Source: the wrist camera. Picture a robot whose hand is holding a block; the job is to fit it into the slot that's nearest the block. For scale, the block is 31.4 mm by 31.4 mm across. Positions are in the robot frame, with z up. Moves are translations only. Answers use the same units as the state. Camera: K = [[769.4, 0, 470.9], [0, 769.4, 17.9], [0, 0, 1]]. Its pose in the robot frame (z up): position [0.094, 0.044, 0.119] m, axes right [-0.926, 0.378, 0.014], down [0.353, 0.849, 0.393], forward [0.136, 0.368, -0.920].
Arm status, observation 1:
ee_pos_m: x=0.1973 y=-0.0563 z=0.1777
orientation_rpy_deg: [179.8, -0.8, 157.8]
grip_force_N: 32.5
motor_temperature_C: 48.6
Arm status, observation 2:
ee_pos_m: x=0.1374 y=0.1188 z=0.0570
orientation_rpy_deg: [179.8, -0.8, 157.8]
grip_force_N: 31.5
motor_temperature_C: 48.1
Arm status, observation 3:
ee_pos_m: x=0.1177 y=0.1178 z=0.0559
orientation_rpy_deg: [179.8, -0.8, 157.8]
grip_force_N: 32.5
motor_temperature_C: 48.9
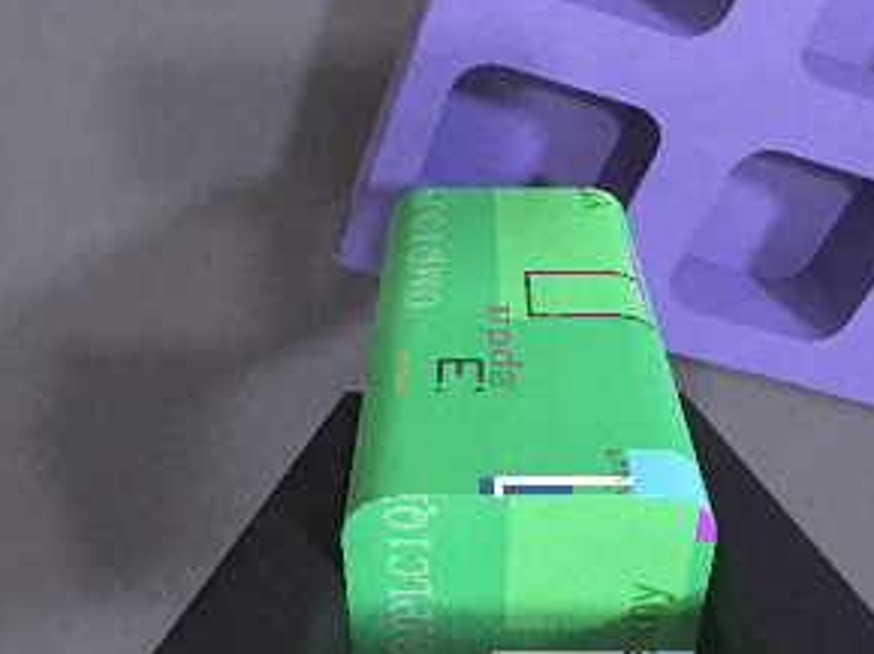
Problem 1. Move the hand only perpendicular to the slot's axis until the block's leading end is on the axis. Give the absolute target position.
x=0.1110 y=0.1140 z=0.0559
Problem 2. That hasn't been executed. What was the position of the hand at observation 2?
x=0.1374 y=0.1188 z=0.0570
